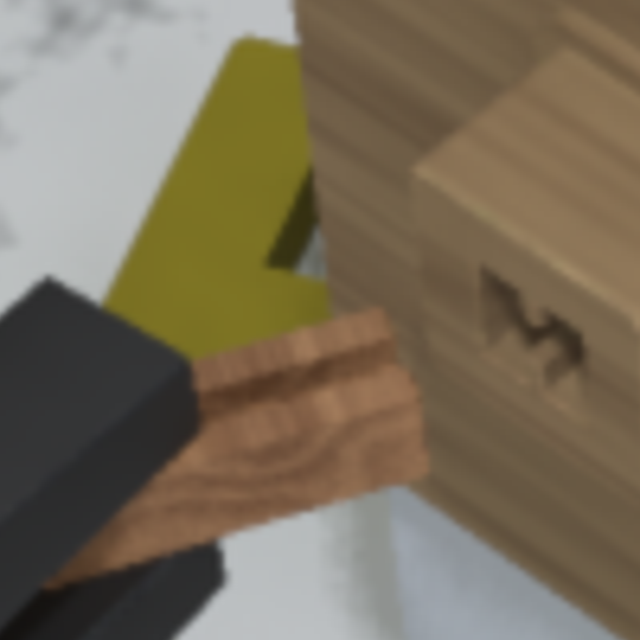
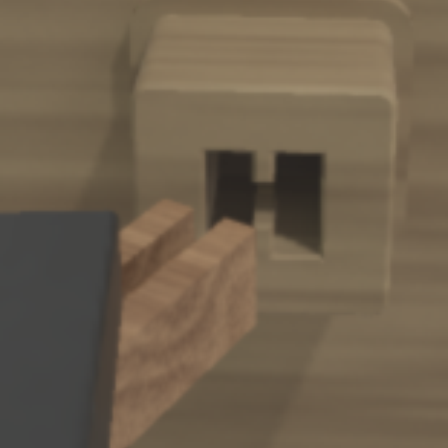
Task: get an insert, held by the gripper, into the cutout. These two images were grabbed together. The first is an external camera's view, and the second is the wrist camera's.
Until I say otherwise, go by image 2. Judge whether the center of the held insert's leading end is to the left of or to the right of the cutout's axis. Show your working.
Tip at (212, 258), cutout at (262, 205)
Gap along the axis ≈ 8.1 mm
Pushed straight in, it lands at (220, 204)
Its miss has a component of 41.9 px to the left
Scale that way ≈ 12.45 px/mm
Offset = 41.9 / 12.45 = 3.4 mm
So: left

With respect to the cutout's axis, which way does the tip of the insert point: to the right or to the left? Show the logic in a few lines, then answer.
Tip at (212, 258)
10 mm back along its center line: (133, 325)
If it were straight, that would be at (200, 337)
The difference has a component of 68.7 px to the left
At about 14.49 px/mm, that's 68.7 / 14.49 = 4.7 mm
Its tail end leans asin(4.7 / 10) = 28° that way, so its tip points to the right
So: right

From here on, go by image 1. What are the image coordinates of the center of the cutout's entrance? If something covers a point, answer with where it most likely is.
(530, 344)

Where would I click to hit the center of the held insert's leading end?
(407, 390)

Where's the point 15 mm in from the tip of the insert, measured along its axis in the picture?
(185, 455)

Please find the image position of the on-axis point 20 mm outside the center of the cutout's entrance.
(316, 527)

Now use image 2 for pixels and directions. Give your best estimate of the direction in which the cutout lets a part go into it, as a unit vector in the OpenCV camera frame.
[0.05, -0.36, 0.93]

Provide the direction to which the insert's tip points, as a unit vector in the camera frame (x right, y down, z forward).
[0.52, -0.32, 0.79]

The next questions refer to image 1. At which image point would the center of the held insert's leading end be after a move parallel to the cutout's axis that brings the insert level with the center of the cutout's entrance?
(492, 318)

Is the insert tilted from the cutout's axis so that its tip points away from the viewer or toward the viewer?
toward

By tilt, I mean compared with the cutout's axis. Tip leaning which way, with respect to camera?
Toward the camera.
